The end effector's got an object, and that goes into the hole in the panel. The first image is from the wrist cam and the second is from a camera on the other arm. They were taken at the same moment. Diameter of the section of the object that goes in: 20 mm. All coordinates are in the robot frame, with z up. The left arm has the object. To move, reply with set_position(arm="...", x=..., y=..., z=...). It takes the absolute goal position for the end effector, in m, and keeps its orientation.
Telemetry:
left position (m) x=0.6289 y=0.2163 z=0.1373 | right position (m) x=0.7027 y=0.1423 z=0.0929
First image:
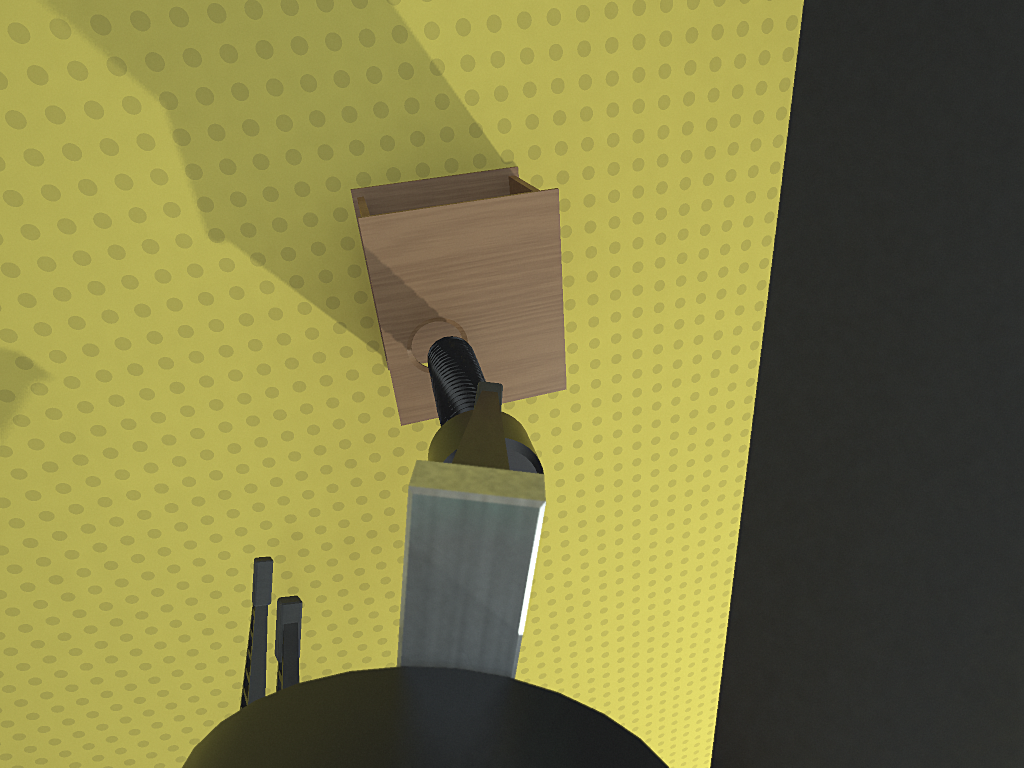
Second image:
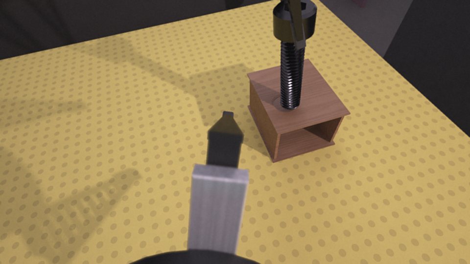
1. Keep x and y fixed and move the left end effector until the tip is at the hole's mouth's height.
set_position(arm="left", x=0.6289, y=0.2163, z=0.1342)
